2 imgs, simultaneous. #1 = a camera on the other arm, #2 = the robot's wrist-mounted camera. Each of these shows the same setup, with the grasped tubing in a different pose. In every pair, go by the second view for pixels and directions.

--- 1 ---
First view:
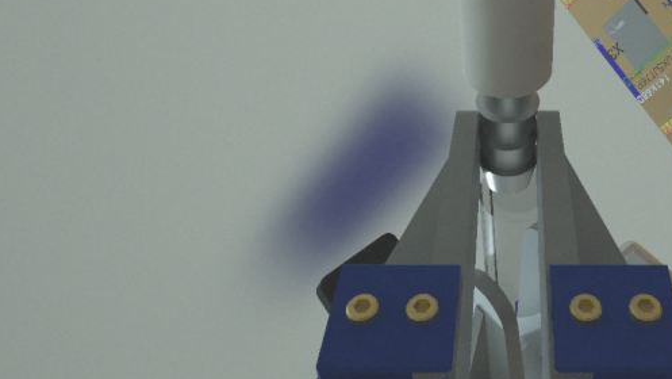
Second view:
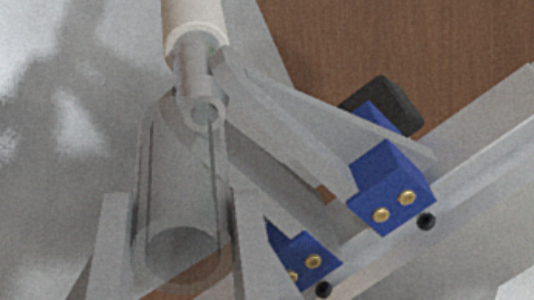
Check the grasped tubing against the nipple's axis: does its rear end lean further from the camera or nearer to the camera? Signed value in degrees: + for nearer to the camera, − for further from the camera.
1
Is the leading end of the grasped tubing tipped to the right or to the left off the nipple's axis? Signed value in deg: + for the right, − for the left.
2
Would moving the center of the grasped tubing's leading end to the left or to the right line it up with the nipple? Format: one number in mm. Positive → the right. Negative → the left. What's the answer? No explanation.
5.5
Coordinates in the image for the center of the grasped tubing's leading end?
(181, 131)

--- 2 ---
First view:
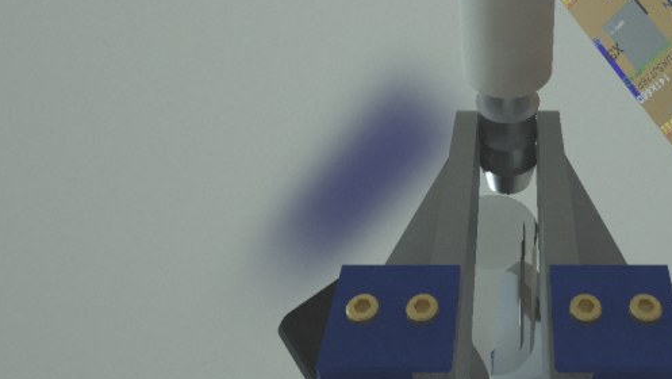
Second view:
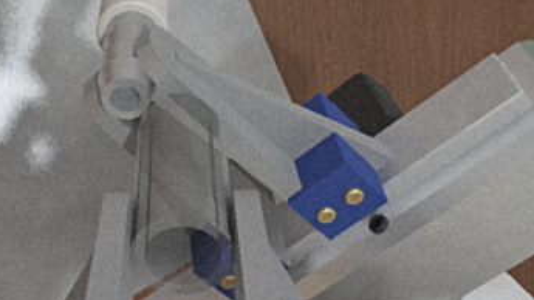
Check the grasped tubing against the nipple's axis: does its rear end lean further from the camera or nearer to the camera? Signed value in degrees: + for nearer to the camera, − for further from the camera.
0
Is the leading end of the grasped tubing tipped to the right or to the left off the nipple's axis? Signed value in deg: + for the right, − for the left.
0
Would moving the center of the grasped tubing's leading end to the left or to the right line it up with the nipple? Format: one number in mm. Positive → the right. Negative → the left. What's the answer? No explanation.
-12.1
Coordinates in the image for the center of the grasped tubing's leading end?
(181, 131)

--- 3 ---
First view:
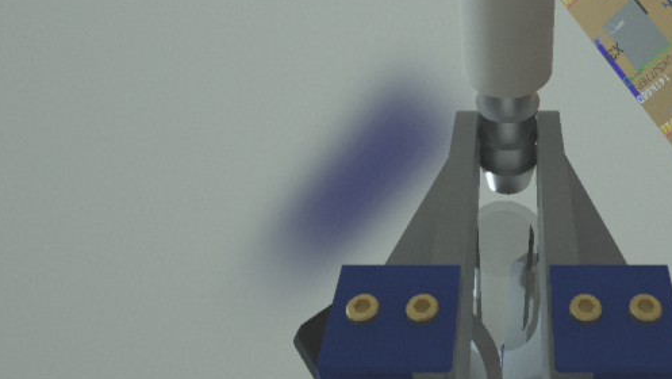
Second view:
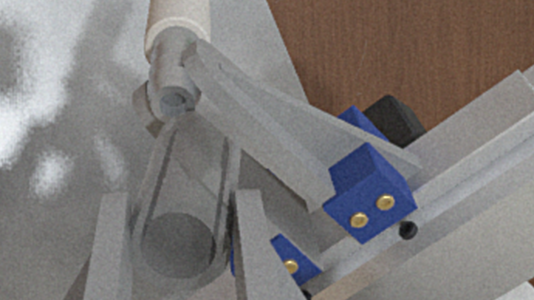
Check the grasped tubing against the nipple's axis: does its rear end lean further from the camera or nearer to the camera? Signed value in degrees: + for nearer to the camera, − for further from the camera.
7
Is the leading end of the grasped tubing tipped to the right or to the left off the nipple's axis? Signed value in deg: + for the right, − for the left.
5
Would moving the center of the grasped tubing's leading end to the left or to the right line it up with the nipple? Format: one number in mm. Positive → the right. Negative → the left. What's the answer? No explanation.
-6.0
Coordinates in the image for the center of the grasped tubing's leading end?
(198, 149)

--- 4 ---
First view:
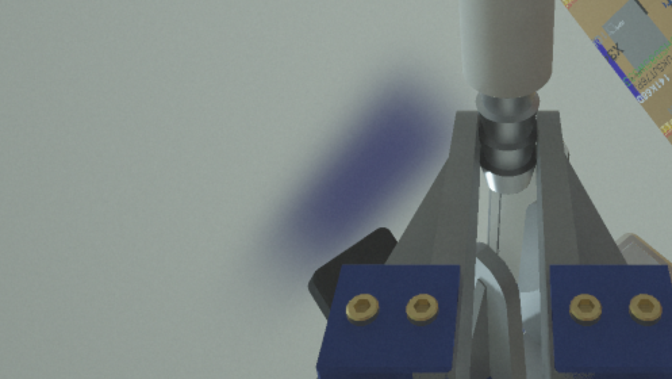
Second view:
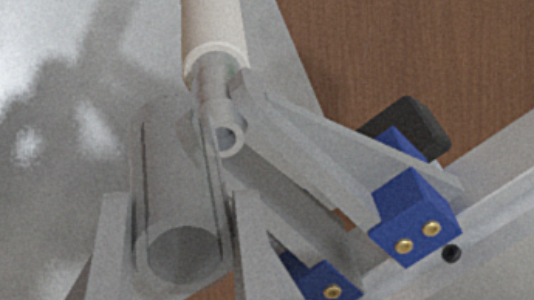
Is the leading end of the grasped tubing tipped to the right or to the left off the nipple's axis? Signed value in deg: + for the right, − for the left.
-4
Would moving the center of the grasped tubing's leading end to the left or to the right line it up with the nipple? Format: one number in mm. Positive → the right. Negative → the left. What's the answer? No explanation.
10.8
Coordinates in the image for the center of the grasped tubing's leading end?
(171, 131)

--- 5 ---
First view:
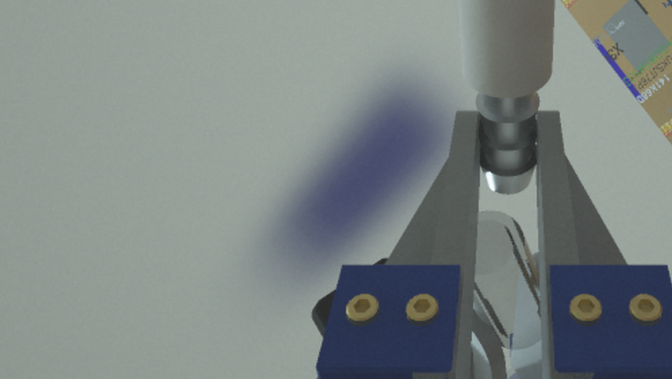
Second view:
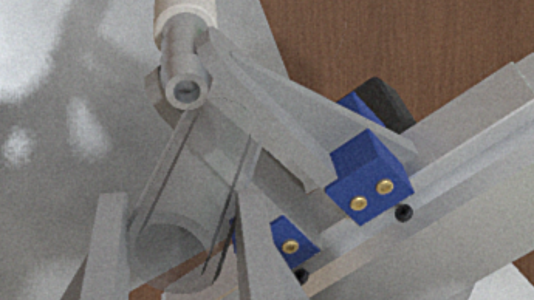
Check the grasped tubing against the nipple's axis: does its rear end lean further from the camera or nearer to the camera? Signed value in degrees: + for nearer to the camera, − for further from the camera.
1
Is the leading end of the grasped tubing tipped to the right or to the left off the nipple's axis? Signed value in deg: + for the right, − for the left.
15
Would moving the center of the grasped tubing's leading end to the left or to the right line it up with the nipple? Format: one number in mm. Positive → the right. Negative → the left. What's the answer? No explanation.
-6.9
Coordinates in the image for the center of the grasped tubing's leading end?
(220, 134)
